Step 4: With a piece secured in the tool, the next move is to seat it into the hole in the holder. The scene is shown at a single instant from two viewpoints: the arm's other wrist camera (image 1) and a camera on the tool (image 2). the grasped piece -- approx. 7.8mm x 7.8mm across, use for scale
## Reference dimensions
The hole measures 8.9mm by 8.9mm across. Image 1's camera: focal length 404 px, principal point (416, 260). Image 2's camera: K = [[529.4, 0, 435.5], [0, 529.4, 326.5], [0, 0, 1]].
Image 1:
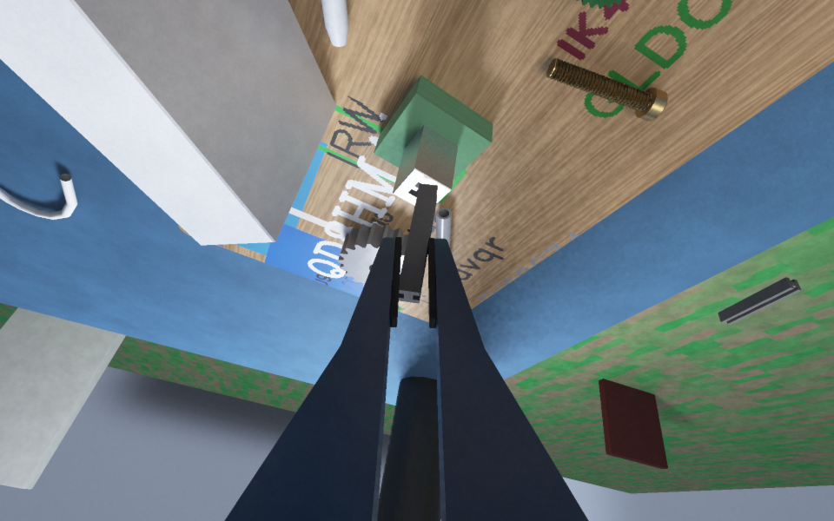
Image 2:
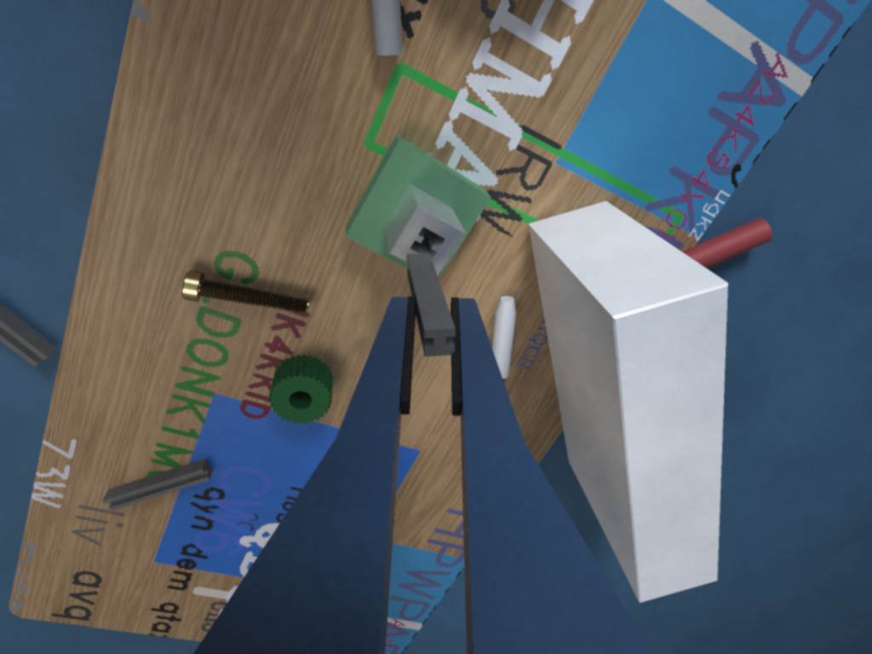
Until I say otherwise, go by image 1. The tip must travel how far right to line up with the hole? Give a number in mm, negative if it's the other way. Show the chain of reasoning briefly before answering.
Tip at (428, 190), hole at (421, 192)
Gap along the axis ≈ 4.4 mm
Pushed straight in, it lands at (429, 183)
Its miss has a component of 6.9 px right
Scale that way ≈ 2.27 px/mm
Offset = 6.9 / 2.27 = 3.0 mm
Answer: -3.0

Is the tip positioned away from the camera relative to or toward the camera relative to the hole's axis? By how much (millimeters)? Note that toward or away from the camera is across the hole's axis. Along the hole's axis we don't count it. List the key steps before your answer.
Image 1: tip at (428, 190), hole at (421, 192)
Image 2: tip at (418, 264), hole at (427, 243)
Let g be the gap along the axis, d the offset away from image 1's camera, and s the offset to the right in image 1
s ≈ 3.0 mm
In image 1 it looks -1.1 mm out along the axis: 0.72 g + 0.69 d - 0.01 s = -1.1
In image 2 it looks 5.6 mm out along the axis: 0.36 g - 0.85 d - 0.39 s = 5.6
Solving: g = 4.4 mm, d = -6.1 mm
Answer: Toward, 6.1 mm

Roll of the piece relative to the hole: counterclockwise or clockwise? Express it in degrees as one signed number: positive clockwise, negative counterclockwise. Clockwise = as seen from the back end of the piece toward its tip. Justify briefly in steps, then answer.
Across its tip, its midline runs from (419, 189) to (437, 191)
Matched to the hole, that would run from (420, 186) to (436, 195)
So it's rolled about 32° counterclockwise
Answer: -32
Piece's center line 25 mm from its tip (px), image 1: (419, 236)
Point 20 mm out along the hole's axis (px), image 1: (414, 226)
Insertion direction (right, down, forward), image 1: [0.15, -0.81, 0.57]
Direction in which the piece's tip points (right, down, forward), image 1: [0.15, -0.81, 0.57]
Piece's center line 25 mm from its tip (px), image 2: (426, 295)
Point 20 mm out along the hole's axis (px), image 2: (435, 265)
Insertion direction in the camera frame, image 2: [-0.13, -0.48, 0.87]
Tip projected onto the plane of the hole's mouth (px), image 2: (416, 259)
